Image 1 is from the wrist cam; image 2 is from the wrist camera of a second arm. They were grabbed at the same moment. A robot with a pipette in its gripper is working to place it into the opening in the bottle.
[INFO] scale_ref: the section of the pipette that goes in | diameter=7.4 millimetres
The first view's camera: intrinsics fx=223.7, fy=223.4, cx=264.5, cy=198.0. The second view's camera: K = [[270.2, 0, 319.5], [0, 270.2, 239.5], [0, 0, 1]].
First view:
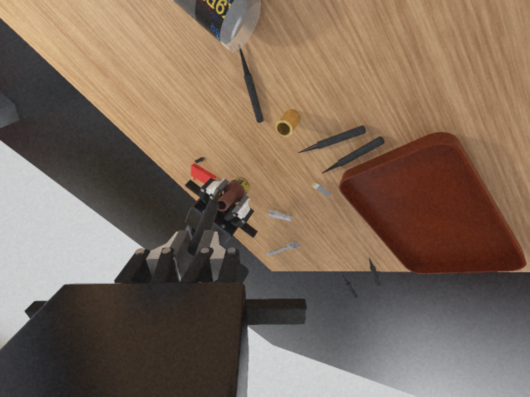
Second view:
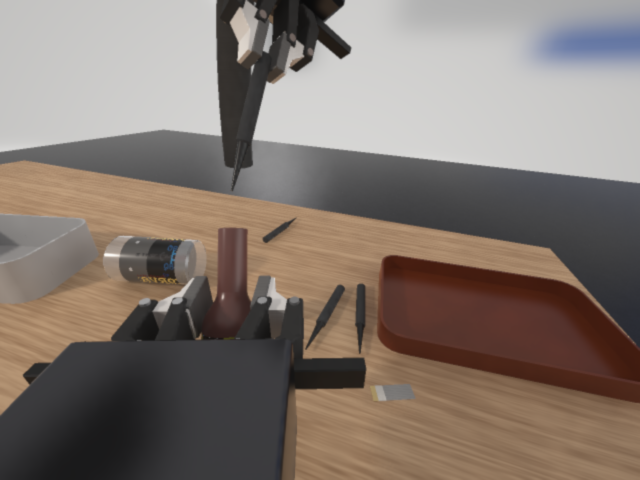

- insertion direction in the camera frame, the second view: [0.01, 1.00, -0.05]
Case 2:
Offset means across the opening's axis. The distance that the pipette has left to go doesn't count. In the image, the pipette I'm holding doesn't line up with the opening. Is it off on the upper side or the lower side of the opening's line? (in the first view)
upper
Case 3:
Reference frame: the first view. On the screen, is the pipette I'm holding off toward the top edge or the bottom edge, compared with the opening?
top
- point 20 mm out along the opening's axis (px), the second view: (233, 192)
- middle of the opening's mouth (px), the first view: (221, 205)
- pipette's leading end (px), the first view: (219, 189)
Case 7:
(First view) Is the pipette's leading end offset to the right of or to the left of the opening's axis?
right
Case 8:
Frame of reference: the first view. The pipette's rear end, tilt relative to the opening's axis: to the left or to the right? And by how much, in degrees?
10 deg right
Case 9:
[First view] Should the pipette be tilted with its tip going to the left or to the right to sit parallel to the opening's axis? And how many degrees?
10 deg right
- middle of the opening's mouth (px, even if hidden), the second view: (233, 228)
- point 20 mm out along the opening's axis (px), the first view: (215, 211)
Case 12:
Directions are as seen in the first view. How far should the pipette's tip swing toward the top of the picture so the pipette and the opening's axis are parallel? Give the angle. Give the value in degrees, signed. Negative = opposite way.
-8
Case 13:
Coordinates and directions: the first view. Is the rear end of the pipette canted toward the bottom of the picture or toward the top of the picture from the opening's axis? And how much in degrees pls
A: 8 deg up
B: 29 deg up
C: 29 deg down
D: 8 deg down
D
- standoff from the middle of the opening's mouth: 27.4 mm
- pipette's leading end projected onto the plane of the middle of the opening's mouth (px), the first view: (228, 182)
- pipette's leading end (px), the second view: (231, 191)
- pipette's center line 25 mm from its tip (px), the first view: (215, 200)
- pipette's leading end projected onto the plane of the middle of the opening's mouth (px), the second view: (231, 232)
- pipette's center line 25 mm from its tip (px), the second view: (240, 154)
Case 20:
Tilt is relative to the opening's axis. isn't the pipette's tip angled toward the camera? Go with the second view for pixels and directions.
no
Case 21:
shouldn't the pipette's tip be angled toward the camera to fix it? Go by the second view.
yes
